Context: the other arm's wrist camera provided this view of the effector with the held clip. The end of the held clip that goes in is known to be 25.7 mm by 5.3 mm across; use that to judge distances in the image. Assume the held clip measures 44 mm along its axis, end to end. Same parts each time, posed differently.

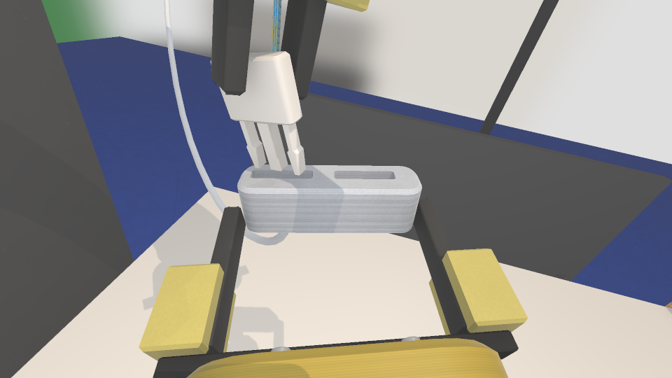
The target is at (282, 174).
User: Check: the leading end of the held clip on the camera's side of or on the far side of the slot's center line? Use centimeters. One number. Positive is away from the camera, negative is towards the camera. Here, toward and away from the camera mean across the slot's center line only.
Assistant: -0.2

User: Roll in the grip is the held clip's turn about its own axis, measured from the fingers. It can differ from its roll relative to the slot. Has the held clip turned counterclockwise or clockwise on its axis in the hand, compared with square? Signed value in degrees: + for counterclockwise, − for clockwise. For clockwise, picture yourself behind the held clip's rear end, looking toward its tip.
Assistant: 26.3

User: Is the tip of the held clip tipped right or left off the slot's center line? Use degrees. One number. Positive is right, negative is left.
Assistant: 8.4

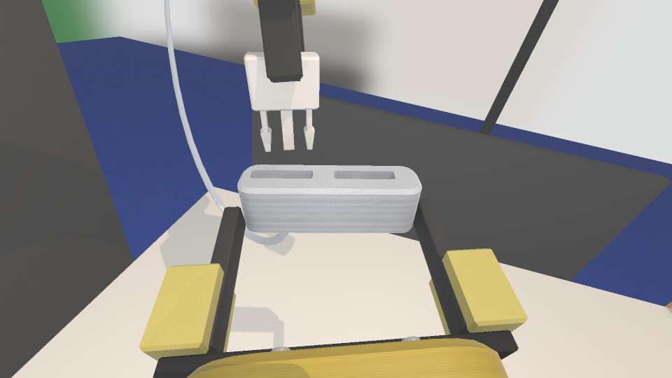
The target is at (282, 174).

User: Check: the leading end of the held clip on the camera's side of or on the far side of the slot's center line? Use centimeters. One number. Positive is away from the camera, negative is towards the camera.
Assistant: 2.3

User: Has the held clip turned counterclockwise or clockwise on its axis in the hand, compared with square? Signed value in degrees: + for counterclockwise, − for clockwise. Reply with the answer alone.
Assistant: 9.9

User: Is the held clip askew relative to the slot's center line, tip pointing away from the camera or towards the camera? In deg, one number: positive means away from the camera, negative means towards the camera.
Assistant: 5.4

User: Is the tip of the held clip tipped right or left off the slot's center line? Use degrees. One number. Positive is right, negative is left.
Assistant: -0.4

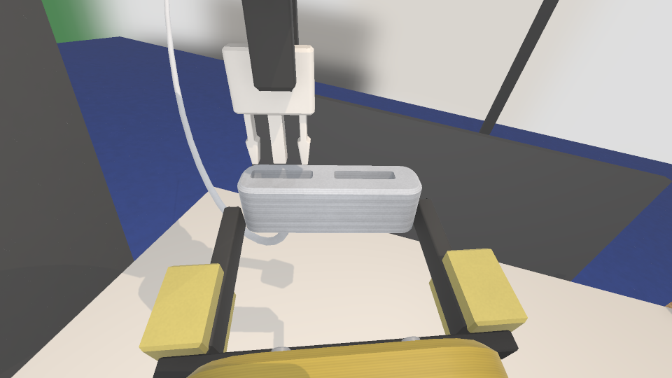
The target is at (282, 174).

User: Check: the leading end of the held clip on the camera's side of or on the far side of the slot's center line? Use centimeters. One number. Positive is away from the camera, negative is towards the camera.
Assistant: 0.0

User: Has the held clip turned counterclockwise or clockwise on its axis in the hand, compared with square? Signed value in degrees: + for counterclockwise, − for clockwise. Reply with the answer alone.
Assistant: 0.0

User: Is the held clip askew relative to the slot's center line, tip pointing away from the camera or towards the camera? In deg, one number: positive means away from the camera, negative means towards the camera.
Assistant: 0.0

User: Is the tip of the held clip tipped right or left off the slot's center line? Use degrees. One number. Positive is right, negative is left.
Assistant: 0.0

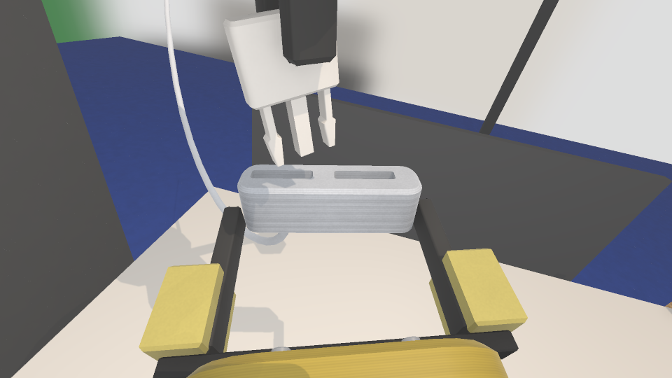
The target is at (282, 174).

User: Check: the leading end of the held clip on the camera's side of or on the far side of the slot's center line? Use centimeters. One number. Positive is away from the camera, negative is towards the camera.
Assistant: -1.4

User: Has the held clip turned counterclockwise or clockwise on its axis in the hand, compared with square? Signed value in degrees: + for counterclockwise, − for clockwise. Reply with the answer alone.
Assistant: -3.1

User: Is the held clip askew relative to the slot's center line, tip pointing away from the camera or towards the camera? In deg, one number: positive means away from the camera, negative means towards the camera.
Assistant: 4.0

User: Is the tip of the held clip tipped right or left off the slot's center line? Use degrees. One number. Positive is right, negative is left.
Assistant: 6.2

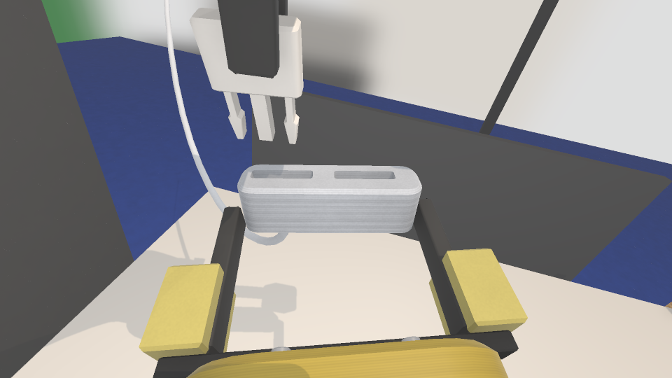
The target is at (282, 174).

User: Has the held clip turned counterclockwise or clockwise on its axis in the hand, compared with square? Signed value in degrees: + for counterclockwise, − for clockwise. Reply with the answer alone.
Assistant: -2.6

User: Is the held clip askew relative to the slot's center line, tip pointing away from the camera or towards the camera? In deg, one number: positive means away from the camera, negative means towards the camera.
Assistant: 17.3

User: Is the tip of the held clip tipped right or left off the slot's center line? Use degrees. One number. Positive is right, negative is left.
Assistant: 2.0

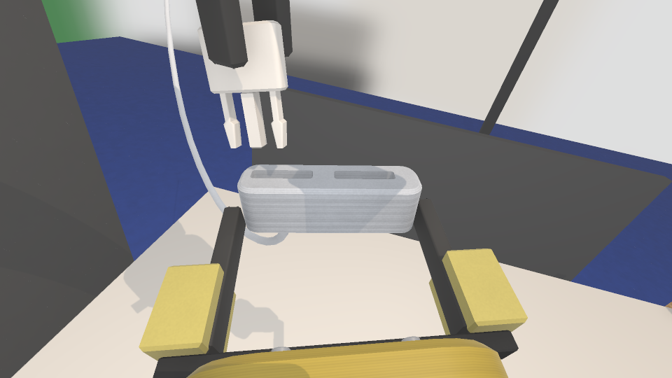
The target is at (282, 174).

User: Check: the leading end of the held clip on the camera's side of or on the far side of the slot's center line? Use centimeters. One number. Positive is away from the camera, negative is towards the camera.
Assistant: 0.4

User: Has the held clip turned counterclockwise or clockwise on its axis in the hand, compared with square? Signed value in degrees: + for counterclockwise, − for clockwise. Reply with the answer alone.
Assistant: 25.8

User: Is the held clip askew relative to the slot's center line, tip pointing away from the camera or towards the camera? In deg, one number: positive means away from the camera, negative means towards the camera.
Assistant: -13.4

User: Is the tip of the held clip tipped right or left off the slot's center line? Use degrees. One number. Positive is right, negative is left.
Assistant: 1.2

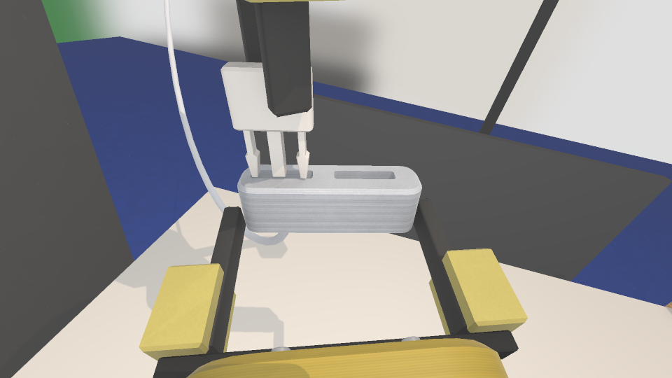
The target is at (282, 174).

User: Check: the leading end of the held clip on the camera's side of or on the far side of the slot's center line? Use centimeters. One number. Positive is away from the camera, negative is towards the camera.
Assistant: -0.2

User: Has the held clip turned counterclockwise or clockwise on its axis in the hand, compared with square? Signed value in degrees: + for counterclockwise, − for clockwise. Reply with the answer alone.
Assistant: -28.5

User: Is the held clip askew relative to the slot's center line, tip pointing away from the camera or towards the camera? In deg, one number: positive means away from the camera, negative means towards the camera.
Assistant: 2.0

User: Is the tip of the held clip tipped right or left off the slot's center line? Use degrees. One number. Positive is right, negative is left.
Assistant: 0.5
